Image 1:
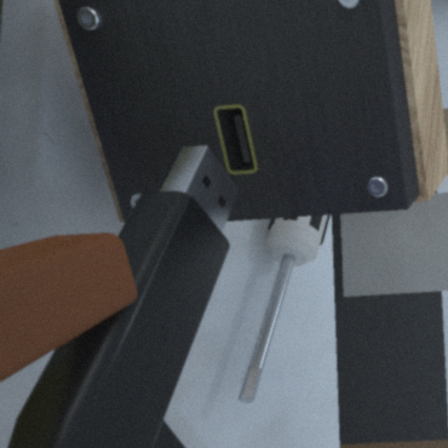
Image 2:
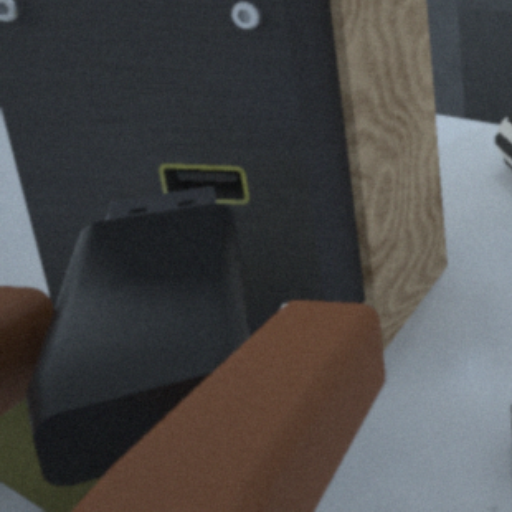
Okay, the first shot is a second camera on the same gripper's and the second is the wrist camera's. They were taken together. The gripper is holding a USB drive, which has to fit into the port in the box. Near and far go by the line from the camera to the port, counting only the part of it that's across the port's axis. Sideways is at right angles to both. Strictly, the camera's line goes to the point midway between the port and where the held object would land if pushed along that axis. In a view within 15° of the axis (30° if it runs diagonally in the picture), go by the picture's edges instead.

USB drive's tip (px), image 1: (212, 169)
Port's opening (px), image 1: (236, 140)
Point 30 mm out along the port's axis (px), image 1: (130, 168)
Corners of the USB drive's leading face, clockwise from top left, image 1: (182, 146), (207, 144), (239, 190), (217, 191)
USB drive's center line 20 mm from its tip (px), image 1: (170, 260)
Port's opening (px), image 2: (204, 184)
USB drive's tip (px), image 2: (166, 207)
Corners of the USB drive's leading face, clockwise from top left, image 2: (110, 200), (213, 185), (218, 213), (116, 230)
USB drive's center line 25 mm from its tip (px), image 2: (158, 283)
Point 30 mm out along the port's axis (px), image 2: (36, 276)
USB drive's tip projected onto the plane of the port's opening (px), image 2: (224, 174)
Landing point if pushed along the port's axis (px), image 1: (248, 157)
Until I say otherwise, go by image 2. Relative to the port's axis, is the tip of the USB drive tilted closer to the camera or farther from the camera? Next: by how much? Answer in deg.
31° farther
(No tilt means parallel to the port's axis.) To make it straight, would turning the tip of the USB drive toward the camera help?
Yes
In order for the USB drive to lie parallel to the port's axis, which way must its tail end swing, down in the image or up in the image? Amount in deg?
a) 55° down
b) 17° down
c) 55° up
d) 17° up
d
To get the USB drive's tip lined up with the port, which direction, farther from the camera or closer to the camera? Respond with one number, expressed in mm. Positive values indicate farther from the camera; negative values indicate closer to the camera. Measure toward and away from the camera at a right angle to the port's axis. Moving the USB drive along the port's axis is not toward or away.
+4.0
